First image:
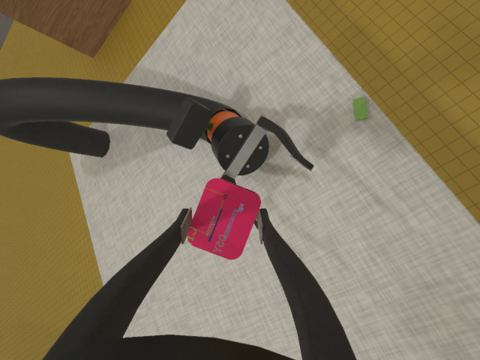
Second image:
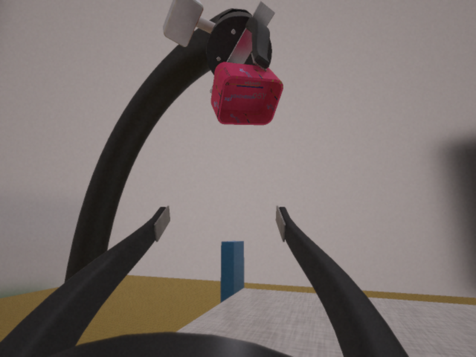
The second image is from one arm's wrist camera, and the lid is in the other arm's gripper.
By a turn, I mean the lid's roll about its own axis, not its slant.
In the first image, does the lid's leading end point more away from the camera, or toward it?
Away

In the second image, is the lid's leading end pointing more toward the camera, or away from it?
Toward

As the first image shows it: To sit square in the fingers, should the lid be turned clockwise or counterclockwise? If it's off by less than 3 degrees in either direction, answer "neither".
Counterclockwise
